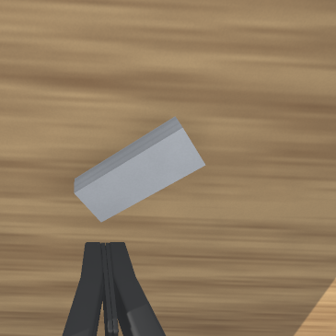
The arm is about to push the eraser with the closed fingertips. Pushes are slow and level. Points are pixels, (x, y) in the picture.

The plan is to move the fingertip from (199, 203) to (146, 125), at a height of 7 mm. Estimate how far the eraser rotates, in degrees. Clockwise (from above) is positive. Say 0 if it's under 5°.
-60

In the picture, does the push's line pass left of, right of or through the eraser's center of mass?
Right of it
